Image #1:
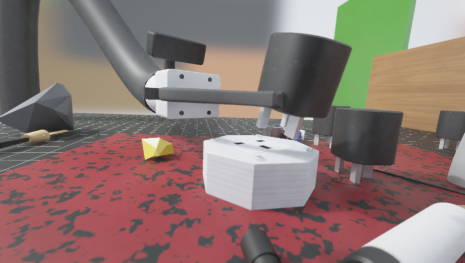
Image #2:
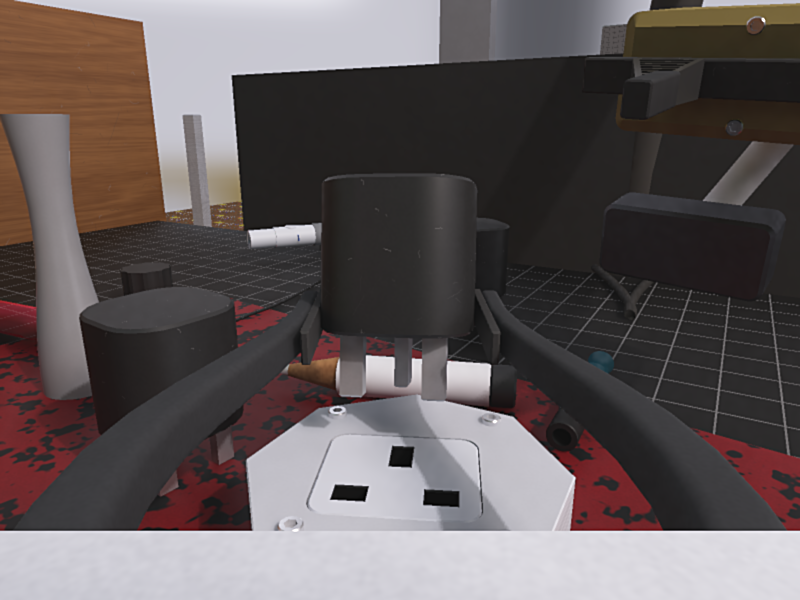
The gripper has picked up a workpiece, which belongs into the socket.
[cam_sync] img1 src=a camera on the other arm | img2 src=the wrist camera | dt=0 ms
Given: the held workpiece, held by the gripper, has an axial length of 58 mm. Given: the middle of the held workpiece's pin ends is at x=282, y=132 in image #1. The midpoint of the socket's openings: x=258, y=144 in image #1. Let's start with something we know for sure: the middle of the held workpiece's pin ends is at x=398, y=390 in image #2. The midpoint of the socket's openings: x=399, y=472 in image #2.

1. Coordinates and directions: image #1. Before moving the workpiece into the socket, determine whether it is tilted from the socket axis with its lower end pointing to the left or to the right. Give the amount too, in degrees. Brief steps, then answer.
Lower end at x=282, y=132
50 mm back along its center line: x=305, y=54
If it were straight, that would be at x=289, y=54
The difference has a component of 15.0 px to the right
At about 1.71 px/mm, that's 15.0 / 1.71 = 8.8 mm
Its back end leans asin(8.8 / 50) = 10° that way, so its lower end points to the left
Answer: Left, 10°
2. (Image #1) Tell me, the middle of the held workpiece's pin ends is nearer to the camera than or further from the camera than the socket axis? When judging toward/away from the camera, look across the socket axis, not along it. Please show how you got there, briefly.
Image #1: lower end at x=282, y=132, socket at x=258, y=144
Image #2: lower end at x=398, y=390, socket at x=399, y=472
Let g be the gap along the axis, d the offset away from image #1's camera, and s the offset to the right in image #1
s ≈ 16.3 mm
In image #1 it looks 9.4 mm out along the axis: 0.97 g + 0.22 d - 0.01 s = 9.4
In image #2 it looks -0.1 mm across the axis (right is positive): -0.78 d - 0.63 s = -0.1
Solving: g = 12.8 mm, d = -13.0 mm
Answer: Nearer
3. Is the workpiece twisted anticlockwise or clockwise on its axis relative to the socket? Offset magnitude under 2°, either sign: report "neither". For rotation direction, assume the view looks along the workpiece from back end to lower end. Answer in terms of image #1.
Clockwise
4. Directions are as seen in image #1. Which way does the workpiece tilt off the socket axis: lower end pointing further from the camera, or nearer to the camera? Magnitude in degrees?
Further, 9°
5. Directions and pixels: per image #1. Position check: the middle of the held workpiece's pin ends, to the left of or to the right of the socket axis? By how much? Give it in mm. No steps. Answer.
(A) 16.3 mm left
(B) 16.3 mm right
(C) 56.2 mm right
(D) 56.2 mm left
B
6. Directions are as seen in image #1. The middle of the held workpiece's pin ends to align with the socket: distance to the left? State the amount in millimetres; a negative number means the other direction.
16.3
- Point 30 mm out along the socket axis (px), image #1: x=261, y=104
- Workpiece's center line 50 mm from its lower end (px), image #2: x=401, y=212
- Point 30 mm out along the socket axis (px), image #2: x=398, y=363
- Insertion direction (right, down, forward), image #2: [0.00, 0.96, 0.29]
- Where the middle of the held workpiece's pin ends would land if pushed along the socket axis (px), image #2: x=398, y=430
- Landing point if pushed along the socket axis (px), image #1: x=280, y=151
